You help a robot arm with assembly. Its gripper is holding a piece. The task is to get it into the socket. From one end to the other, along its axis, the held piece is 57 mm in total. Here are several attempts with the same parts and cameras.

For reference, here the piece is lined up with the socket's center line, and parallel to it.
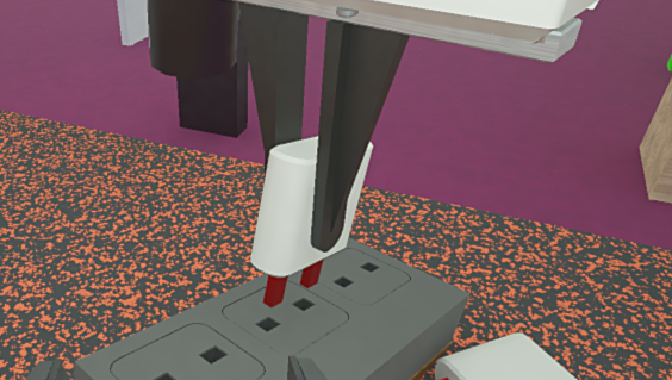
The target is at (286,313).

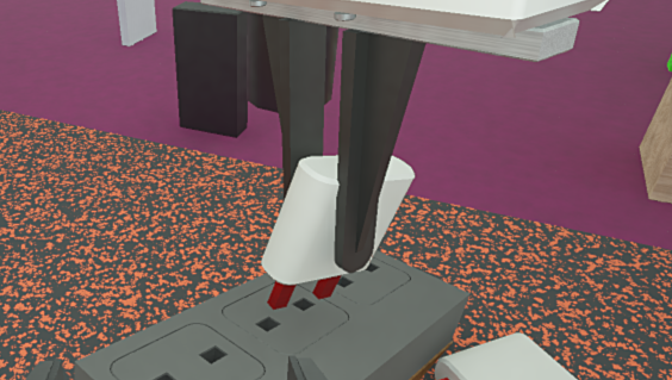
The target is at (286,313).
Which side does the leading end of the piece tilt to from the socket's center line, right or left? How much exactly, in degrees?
left, 9 degrees
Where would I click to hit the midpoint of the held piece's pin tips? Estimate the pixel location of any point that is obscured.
(299,300)
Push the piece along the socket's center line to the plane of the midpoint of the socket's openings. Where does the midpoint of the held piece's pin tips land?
(295,315)
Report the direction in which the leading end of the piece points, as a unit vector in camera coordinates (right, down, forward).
[-0.23, 0.80, 0.55]

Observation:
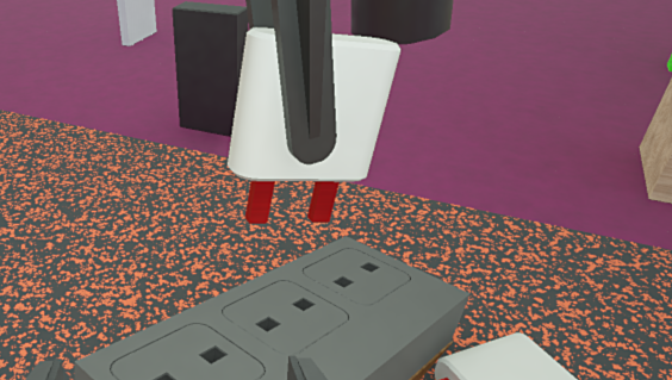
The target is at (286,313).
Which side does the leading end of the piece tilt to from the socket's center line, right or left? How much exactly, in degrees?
0 degrees
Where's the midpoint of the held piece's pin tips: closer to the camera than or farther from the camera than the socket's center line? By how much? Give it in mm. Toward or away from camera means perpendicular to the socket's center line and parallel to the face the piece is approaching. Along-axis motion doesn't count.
closer, 11.6 mm
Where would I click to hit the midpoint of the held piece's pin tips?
(287,221)
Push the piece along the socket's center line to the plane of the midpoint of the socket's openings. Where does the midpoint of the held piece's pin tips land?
(265,326)
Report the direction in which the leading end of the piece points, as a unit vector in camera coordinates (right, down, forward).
[-0.11, 0.88, 0.46]

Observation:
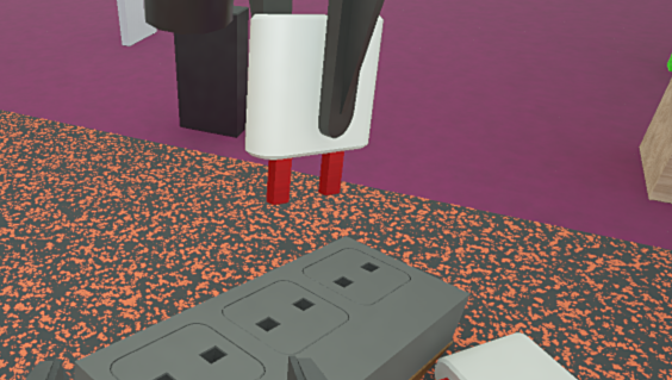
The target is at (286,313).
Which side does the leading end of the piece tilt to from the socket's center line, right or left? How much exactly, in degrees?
right, 7 degrees
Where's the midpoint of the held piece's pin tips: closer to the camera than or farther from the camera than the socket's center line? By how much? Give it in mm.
closer, 0.8 mm
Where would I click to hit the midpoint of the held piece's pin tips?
(303,198)
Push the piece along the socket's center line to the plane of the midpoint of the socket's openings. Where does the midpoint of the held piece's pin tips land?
(278,313)
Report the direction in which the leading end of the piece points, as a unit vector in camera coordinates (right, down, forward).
[-0.01, 0.93, 0.37]

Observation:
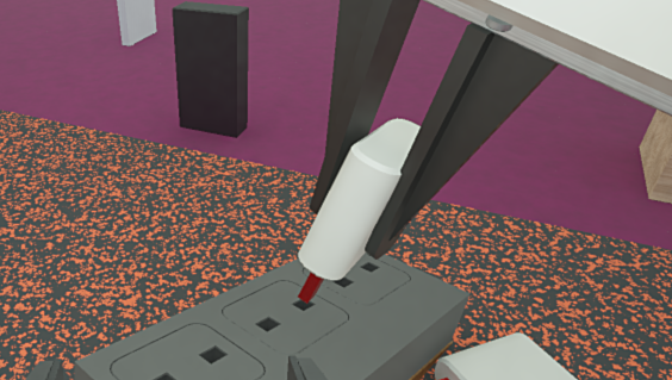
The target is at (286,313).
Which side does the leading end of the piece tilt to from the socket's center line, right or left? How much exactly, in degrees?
left, 12 degrees
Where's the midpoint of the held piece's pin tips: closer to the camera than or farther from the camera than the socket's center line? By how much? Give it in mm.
closer, 4.5 mm
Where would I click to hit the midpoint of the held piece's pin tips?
(319,283)
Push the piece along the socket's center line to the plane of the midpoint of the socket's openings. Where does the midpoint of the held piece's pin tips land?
(308,326)
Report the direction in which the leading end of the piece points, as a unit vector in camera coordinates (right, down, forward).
[-0.27, 0.76, 0.59]

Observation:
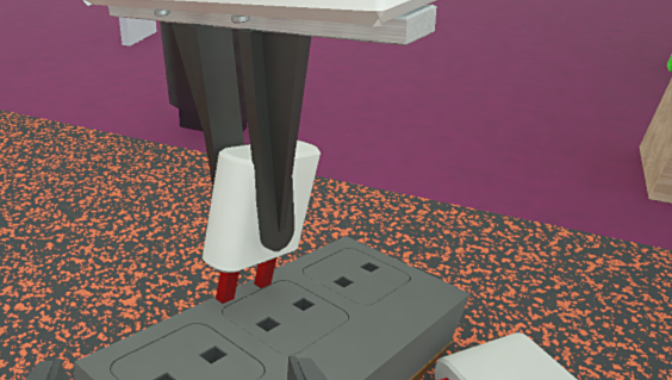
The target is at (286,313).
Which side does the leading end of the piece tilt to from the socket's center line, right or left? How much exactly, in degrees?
left, 1 degree
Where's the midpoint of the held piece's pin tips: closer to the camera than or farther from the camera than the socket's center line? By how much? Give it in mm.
farther, 5.0 mm
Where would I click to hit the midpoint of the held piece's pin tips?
(244,292)
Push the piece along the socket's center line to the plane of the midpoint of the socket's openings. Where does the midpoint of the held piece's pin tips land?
(243,297)
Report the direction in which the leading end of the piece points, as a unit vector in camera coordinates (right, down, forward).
[-0.14, 0.90, 0.42]
